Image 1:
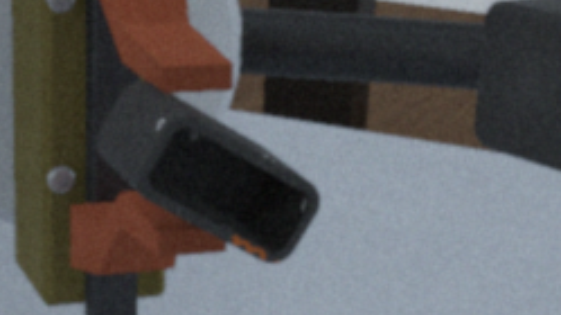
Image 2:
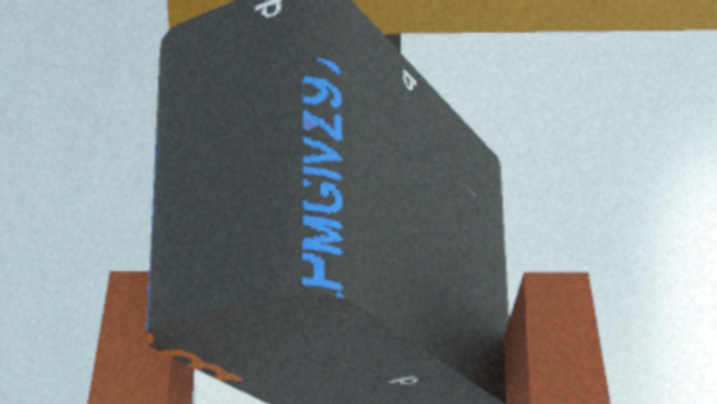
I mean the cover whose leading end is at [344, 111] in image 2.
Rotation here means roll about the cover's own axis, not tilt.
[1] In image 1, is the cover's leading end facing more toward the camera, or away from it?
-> toward
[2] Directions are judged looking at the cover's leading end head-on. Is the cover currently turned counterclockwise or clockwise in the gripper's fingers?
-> clockwise
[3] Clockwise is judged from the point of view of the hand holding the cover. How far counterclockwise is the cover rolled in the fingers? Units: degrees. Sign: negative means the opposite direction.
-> 31
